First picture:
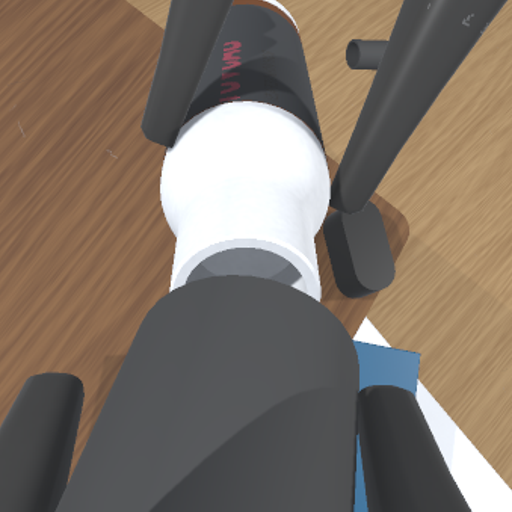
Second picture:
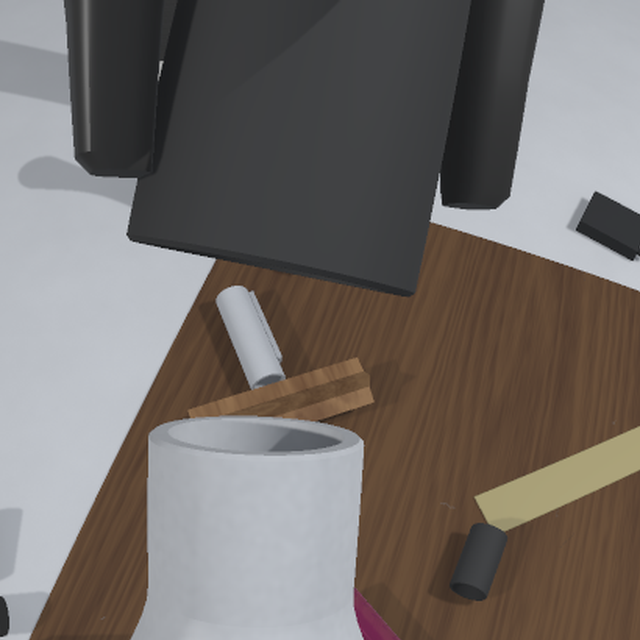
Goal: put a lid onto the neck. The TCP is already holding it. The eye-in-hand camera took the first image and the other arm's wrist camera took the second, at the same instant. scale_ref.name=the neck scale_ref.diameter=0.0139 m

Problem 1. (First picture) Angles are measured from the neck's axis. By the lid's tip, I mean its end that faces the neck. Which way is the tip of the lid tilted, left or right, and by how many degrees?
Right, 8 degrees
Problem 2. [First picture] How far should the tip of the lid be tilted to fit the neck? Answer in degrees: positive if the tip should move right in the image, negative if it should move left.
-8°
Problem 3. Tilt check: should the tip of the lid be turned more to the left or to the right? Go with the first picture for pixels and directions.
left
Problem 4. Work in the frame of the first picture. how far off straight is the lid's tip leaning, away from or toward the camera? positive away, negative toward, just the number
+4°
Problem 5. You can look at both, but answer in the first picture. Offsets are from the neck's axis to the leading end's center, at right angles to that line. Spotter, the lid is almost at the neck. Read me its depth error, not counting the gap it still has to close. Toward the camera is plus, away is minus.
+1.3 mm
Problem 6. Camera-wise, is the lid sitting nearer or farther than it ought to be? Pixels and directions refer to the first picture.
nearer
